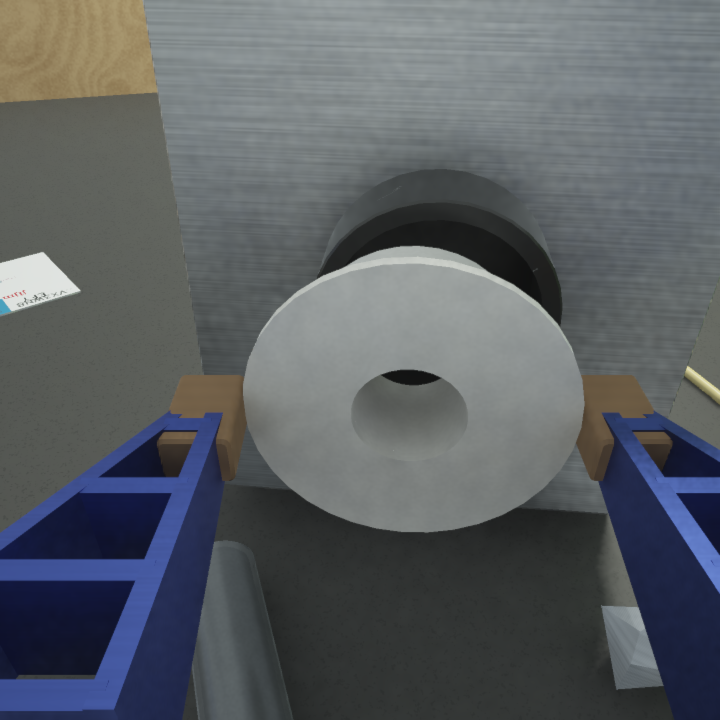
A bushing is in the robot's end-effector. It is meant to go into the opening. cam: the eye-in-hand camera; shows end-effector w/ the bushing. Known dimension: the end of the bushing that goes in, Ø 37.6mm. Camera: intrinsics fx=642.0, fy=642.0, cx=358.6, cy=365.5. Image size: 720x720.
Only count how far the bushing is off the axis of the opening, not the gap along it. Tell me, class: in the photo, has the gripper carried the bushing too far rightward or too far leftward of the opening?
It has carried it too far leftward.
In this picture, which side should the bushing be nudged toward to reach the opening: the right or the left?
It should be nudged toward the right.
